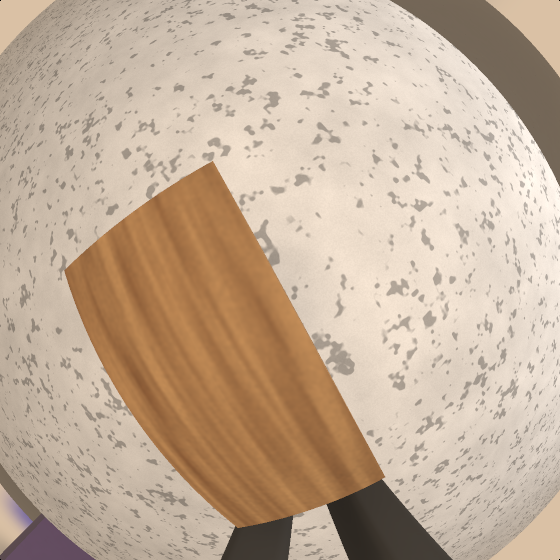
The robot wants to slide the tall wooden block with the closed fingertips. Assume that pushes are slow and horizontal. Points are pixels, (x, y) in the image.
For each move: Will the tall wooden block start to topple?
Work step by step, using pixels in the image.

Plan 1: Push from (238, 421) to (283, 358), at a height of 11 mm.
Center of mass: (252, 328)
The push is 11 mm up, and the edge of the base is 20 mm past the center of mass.
Tipping takes table friction over about 1.8, and most tables have less.
Answer: No.
